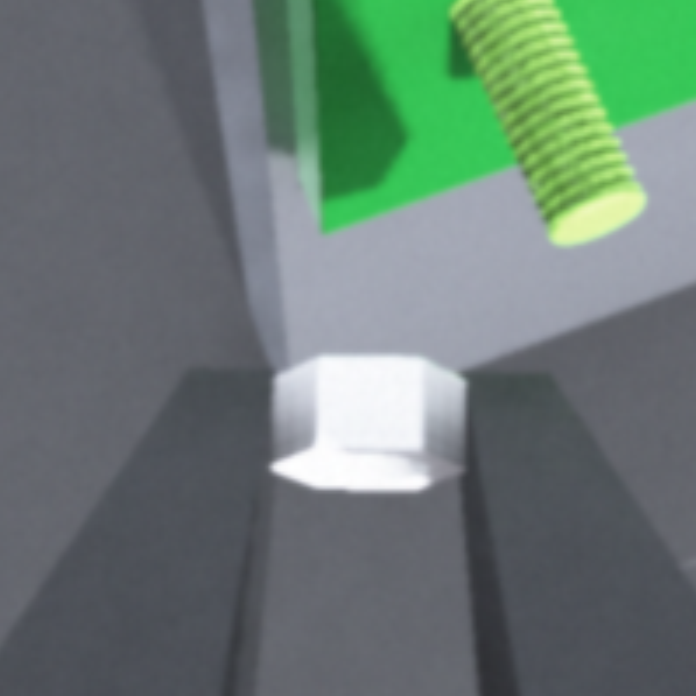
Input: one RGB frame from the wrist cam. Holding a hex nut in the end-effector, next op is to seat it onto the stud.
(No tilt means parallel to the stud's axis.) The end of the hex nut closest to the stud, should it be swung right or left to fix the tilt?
It should be swung left.
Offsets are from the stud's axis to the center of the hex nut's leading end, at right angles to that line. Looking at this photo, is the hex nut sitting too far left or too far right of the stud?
It's sitting too far left.
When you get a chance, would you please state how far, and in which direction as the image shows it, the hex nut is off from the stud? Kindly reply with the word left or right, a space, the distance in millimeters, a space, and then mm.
left 20.6 mm
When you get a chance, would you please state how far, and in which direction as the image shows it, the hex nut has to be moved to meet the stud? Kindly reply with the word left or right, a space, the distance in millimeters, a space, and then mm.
right 20.6 mm
